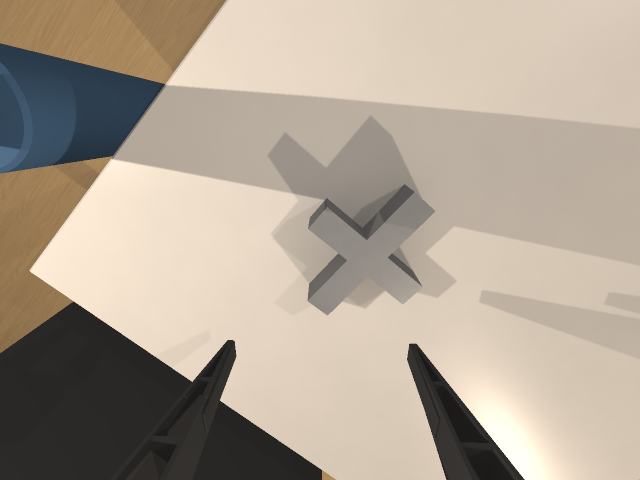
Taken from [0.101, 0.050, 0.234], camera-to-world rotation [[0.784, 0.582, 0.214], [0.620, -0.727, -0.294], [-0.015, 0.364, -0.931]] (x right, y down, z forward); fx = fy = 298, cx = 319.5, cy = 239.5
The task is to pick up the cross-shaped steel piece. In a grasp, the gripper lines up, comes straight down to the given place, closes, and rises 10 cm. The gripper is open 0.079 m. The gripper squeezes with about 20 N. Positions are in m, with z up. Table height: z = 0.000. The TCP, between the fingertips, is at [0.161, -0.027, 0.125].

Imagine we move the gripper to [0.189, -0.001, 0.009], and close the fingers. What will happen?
It's held firmly, and lifts cleanly.

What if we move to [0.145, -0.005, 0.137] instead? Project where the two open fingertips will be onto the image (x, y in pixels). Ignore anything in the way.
[223, 313] and [426, 317]

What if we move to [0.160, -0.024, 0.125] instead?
[238, 343] and [412, 347]

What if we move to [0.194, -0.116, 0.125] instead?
[201, 474] and [339, 478]

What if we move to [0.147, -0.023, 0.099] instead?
[231, 296] and [381, 299]

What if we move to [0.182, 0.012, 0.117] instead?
[325, 306] and [497, 309]

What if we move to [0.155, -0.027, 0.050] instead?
[259, 267] and [373, 269]

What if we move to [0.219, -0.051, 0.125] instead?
[305, 432] and [456, 435]

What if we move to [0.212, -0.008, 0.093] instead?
[343, 334] and [480, 336]
